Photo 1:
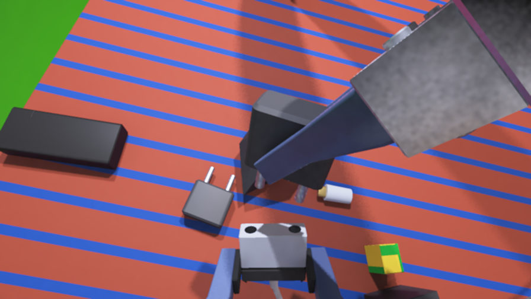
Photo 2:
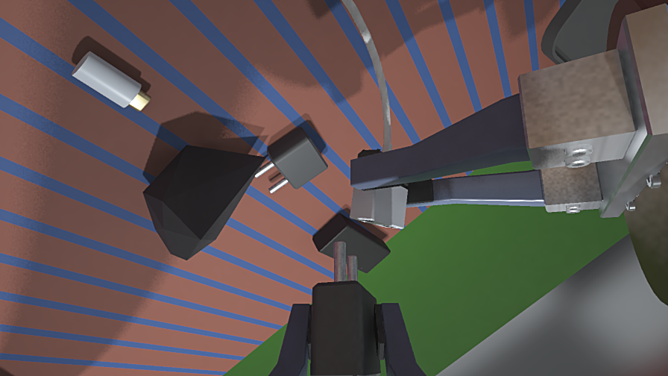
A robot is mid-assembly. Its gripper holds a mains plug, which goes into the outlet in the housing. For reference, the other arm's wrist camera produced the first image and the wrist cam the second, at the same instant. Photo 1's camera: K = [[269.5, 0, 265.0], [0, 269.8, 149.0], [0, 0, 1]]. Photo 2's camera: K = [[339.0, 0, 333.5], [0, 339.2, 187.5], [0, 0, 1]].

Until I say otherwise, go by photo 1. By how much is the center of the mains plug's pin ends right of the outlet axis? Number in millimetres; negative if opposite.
+3
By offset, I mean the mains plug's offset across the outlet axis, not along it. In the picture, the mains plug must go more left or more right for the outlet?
More left
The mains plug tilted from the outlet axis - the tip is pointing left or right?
left
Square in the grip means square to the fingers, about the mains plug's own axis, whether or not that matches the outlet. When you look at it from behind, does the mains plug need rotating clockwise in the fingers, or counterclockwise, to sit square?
clockwise
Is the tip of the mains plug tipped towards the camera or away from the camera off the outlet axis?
away
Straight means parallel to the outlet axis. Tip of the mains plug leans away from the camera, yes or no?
Yes
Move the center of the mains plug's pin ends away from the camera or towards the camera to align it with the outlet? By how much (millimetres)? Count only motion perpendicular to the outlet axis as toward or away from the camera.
11 mm towards
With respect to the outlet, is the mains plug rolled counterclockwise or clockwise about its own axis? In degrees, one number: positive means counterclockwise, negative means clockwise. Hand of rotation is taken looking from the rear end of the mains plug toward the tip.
-17
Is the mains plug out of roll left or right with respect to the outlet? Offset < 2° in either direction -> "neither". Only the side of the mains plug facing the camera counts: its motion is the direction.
left
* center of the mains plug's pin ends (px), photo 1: (278, 193)
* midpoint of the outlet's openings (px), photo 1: (272, 229)
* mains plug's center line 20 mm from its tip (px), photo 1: (288, 159)
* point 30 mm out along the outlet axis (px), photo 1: (271, 165)
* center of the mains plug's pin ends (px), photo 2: (346, 249)
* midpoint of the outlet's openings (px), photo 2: (378, 223)
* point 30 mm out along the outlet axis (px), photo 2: (368, 304)
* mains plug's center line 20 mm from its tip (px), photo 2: (347, 303)
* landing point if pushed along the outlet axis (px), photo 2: (350, 220)
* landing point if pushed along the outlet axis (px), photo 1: (279, 214)
